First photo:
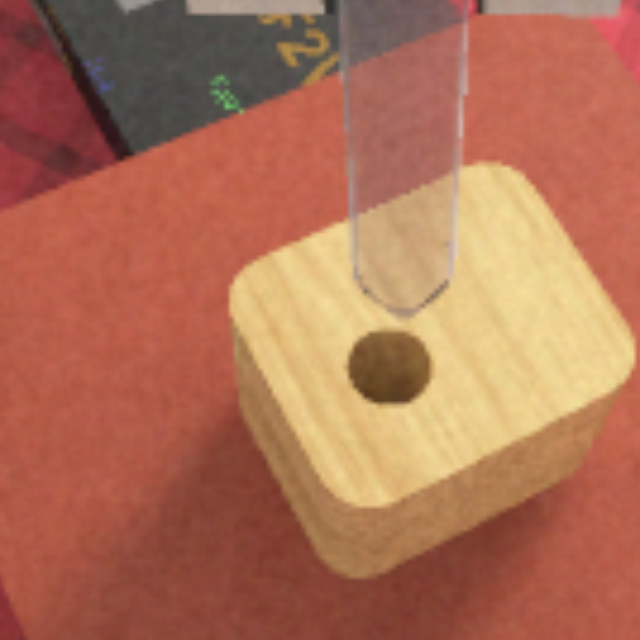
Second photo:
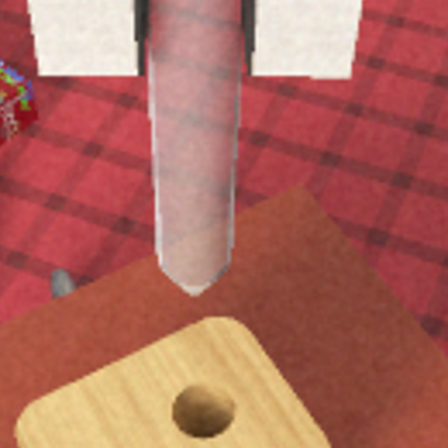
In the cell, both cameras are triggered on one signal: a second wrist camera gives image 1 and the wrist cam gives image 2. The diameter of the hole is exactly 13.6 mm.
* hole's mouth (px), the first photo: [389, 366]
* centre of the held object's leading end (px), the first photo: [403, 310]
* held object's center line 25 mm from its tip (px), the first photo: [403, 206]
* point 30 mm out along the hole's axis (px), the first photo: [402, 284]
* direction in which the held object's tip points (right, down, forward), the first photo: [0.01, 0.62, 0.78]
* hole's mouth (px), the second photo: [203, 410]
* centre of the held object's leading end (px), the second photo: [194, 287]
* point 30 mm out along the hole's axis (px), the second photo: [195, 334]
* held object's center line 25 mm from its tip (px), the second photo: [194, 211]
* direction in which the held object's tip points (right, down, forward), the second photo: [0.01, 0.62, 0.78]
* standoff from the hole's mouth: 35.9 mm
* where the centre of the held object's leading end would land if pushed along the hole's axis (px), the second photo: [204, 382]
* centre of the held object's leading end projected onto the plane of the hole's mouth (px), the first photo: [388, 406]
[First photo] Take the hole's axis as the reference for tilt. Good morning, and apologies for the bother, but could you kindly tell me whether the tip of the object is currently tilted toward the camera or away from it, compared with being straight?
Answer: Toward
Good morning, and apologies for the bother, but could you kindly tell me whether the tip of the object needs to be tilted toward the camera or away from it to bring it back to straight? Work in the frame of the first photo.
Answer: Away
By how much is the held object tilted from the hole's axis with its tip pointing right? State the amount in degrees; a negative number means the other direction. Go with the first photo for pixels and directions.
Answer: +4.2
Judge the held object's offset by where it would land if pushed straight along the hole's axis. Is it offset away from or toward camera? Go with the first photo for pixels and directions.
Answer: Toward
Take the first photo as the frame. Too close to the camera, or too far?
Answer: Too close.
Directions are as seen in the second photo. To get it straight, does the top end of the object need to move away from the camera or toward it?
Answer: Away
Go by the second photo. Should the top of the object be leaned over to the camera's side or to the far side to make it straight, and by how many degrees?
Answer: To the far side, 5.2 degrees.
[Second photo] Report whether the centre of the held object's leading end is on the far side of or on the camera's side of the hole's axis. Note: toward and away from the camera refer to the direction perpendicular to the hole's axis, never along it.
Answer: far side
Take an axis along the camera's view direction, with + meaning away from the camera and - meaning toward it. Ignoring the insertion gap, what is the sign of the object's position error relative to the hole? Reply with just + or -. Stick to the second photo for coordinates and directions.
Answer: +
